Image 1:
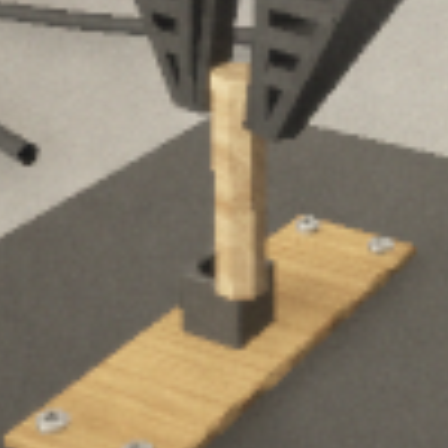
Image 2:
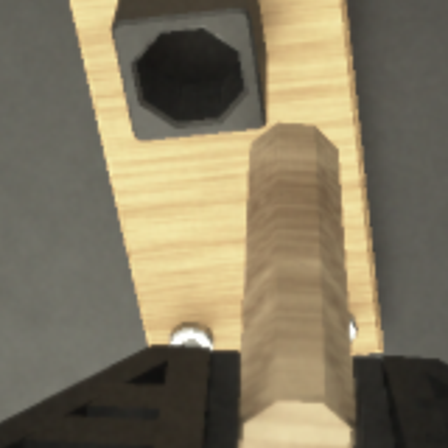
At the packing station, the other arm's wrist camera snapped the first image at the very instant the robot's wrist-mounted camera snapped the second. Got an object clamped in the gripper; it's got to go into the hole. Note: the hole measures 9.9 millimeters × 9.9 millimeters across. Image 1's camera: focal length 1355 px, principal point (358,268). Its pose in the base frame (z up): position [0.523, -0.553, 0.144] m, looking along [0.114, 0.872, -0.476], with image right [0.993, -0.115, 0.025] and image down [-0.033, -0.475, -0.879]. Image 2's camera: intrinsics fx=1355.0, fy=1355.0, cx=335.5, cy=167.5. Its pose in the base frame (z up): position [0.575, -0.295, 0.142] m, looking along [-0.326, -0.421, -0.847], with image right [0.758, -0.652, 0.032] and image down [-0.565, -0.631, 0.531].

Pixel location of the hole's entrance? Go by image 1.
(227,265)

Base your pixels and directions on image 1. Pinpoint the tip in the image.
(242,288)

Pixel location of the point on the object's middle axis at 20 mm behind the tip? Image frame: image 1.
(240,183)

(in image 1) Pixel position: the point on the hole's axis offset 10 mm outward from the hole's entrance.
(226,215)

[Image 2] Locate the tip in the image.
(293,159)

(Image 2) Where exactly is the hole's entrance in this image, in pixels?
(190,78)

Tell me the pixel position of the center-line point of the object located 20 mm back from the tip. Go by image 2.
(294,282)

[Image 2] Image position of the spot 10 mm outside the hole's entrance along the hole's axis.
(183,131)

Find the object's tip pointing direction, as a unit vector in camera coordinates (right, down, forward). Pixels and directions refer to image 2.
[-0.03, -0.53, 0.85]

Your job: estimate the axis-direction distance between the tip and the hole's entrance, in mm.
2.1

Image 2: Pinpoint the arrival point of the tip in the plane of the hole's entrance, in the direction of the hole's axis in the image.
(293,148)

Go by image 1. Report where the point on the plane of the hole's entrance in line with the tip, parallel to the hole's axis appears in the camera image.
(242,298)

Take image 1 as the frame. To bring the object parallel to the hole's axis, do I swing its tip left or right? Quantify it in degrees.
0°

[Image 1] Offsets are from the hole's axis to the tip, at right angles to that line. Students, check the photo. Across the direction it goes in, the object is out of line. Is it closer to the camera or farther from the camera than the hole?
Closer

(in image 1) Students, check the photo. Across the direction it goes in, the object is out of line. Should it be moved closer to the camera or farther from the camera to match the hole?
Farther

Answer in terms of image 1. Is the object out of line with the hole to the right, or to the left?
right
